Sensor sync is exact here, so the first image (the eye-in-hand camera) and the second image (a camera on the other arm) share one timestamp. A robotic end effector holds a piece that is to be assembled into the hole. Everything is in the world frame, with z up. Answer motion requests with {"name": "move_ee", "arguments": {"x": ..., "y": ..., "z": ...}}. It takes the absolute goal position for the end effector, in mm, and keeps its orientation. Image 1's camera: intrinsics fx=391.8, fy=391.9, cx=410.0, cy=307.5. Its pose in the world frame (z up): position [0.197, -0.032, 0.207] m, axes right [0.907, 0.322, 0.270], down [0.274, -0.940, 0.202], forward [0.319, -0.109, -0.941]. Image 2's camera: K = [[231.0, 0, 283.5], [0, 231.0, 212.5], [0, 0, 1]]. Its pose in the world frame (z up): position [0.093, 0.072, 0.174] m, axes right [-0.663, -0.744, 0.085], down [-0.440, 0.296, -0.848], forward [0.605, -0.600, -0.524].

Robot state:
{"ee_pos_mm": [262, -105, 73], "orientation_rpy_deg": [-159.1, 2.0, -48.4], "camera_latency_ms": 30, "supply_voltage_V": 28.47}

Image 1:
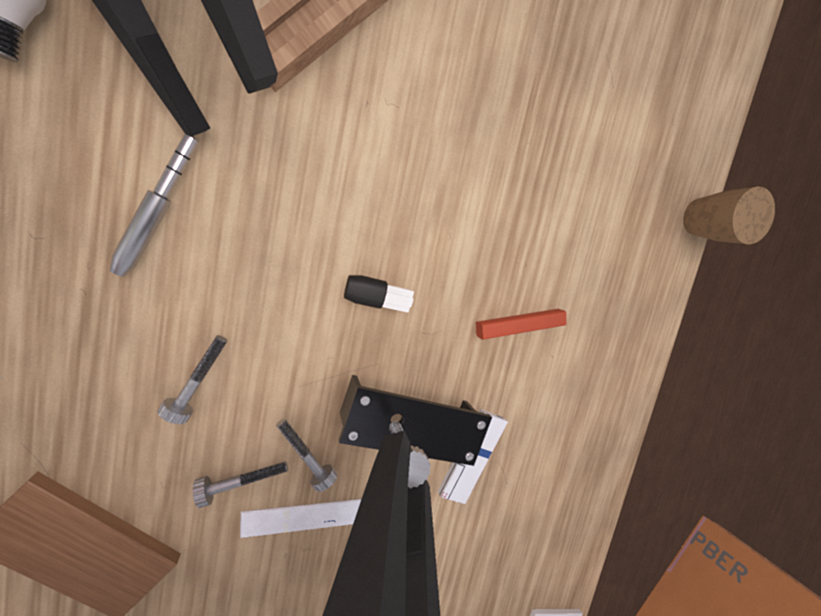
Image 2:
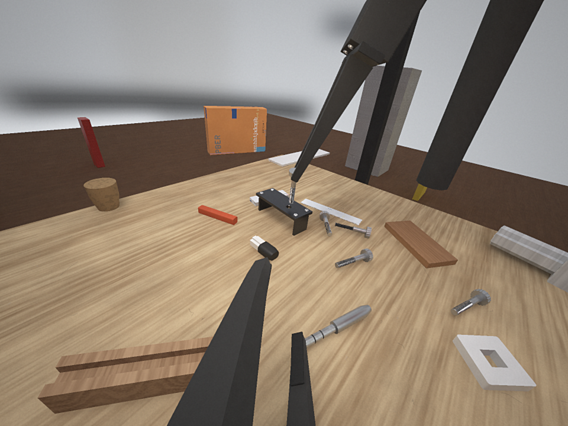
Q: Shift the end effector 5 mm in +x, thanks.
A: {"name": "move_ee", "arguments": {"x": 267, "y": -105, "z": 73}}
